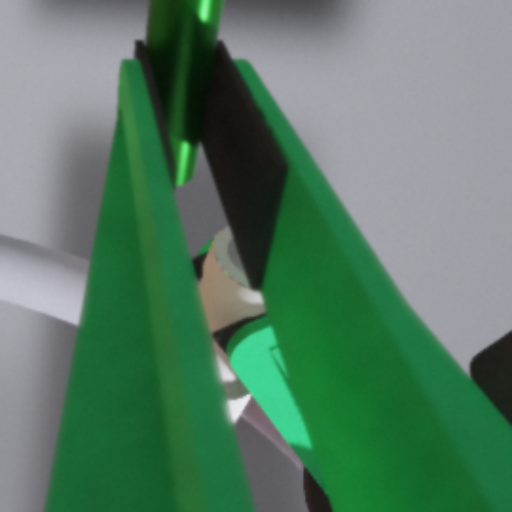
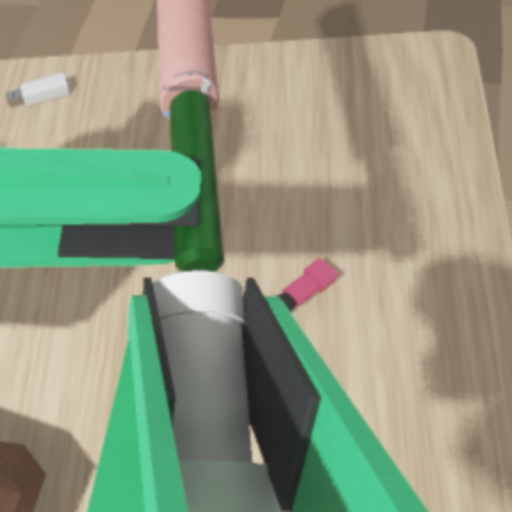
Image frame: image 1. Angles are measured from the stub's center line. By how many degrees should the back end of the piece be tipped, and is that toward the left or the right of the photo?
8°, toward the right.
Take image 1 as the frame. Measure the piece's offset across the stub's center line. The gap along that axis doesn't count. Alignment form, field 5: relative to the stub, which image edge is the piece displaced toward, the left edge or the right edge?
Right edge
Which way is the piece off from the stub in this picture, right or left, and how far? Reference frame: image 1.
Right, 22.0 mm
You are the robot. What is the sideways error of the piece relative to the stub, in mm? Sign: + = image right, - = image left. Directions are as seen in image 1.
+22.0 mm
